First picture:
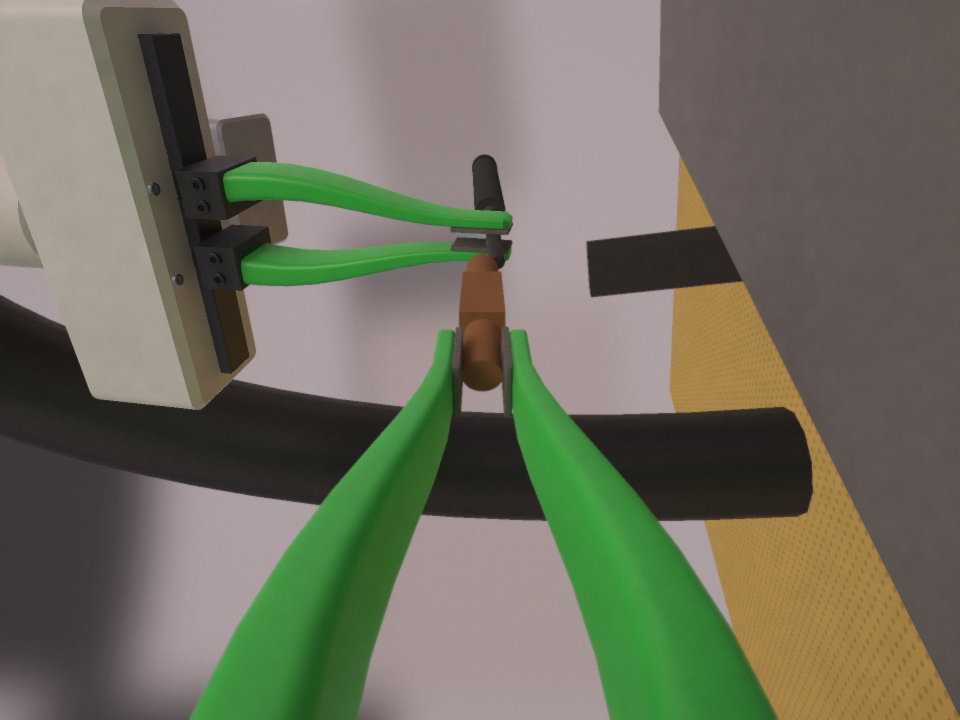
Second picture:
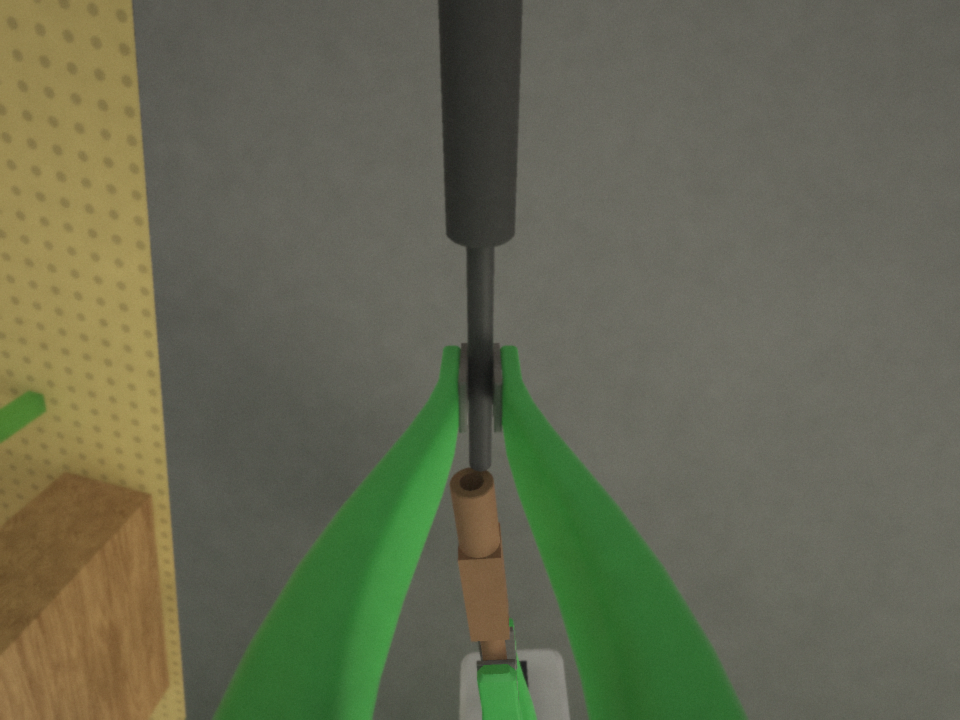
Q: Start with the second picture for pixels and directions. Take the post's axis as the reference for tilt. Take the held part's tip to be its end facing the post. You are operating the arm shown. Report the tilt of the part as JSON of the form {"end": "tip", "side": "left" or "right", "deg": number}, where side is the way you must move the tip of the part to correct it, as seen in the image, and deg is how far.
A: {"end": "tip", "side": "right", "deg": 5}
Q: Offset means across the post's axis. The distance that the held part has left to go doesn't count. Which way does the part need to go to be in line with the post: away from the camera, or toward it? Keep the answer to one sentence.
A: It needs to go away from the camera.
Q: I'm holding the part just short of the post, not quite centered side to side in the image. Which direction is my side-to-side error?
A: Leftward.
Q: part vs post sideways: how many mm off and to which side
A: 2.1 mm, left
